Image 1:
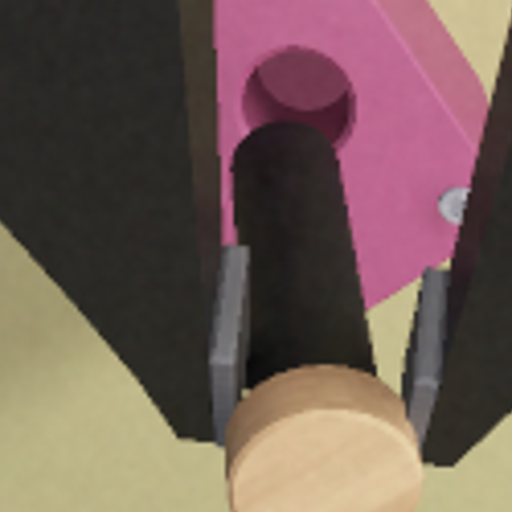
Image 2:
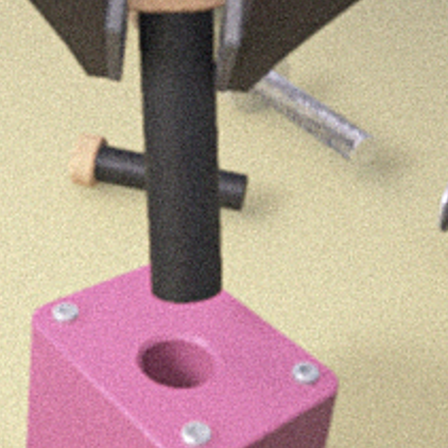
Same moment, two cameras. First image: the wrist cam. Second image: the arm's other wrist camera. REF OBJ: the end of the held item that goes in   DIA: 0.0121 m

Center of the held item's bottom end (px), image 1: (285, 169)
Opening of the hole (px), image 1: (295, 107)
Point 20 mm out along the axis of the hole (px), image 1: (284, 158)
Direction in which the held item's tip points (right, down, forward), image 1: [-0.14, -0.64, 0.75]
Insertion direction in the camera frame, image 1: [-0.03, -0.47, 0.88]
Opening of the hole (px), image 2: (178, 359)
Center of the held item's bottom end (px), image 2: (187, 288)
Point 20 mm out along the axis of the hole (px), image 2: (191, 259)
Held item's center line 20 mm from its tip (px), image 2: (182, 173)
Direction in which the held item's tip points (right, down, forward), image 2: [0.02, 0.98, 0.21]
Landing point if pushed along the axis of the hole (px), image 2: (180, 345)
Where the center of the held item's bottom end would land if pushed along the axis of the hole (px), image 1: (291, 139)
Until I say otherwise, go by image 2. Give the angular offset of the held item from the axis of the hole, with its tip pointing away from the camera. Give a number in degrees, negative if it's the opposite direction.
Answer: -11
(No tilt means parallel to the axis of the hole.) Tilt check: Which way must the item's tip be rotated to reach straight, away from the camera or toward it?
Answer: The tip must be rotated 11° away from the camera.
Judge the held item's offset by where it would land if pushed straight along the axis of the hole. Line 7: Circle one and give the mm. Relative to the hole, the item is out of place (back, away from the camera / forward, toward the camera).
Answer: Back, away from the camera, 3.8 mm
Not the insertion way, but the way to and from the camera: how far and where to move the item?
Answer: 3.8 mm closer to the camera
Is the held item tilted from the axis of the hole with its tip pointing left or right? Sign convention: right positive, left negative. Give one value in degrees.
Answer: 9
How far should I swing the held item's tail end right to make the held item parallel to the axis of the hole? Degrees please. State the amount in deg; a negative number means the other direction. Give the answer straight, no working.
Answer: 9
